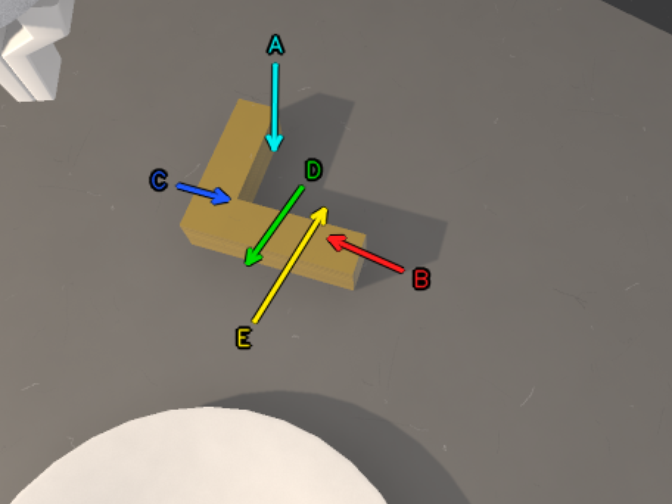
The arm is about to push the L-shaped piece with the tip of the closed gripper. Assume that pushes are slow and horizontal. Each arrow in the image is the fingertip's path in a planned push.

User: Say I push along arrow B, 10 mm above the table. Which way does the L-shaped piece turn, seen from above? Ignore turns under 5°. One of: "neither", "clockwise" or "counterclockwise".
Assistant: neither
